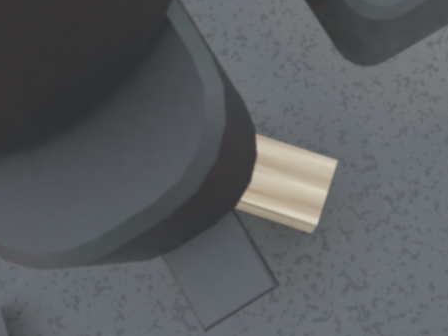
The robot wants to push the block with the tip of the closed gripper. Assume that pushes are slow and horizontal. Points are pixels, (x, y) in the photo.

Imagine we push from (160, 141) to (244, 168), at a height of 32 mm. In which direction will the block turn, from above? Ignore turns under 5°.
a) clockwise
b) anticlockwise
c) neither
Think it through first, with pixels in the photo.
In the photo, it goes mostly right.
The center of mass is at (274, 182).
The push's line passes through the center of mass.
Pushing right, through the center of mass, slides it with almost no turn.
Answer: c
